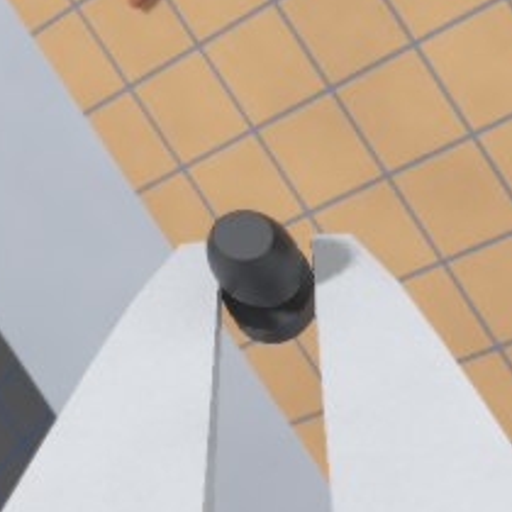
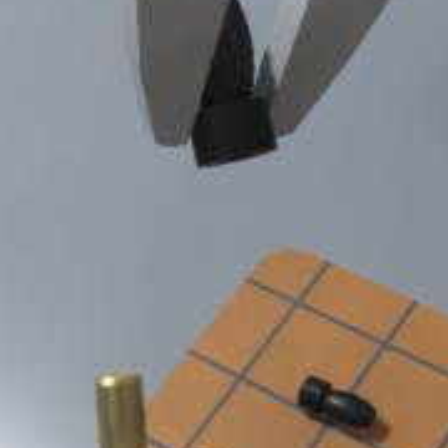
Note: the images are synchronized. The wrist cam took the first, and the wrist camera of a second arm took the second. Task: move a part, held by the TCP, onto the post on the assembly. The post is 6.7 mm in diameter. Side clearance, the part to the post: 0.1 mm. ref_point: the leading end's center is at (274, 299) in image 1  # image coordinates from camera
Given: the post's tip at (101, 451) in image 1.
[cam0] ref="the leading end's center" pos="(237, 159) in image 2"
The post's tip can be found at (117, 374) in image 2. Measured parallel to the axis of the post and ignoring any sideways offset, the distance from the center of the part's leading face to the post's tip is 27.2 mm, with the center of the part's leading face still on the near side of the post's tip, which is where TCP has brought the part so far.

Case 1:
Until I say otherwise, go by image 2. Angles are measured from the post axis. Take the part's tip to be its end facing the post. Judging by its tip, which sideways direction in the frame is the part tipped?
Right

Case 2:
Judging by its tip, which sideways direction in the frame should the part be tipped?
Left

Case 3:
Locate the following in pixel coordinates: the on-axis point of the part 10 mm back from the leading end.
(223, 96)

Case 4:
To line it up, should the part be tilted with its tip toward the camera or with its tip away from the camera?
Tilt it 6° with its tip away from the camera.

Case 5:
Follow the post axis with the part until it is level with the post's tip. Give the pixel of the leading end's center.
(247, 329)

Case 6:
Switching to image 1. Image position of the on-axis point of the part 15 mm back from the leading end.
(258, 267)

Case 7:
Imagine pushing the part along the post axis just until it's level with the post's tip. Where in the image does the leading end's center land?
(278, 319)

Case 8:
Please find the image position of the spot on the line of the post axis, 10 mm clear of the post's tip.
(90, 451)

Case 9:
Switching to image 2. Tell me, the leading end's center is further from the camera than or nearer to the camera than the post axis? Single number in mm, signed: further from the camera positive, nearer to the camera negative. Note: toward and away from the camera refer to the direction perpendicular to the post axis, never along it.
+28.5

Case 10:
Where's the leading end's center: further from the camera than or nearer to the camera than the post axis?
Further

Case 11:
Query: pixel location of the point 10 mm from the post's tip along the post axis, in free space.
(112, 302)
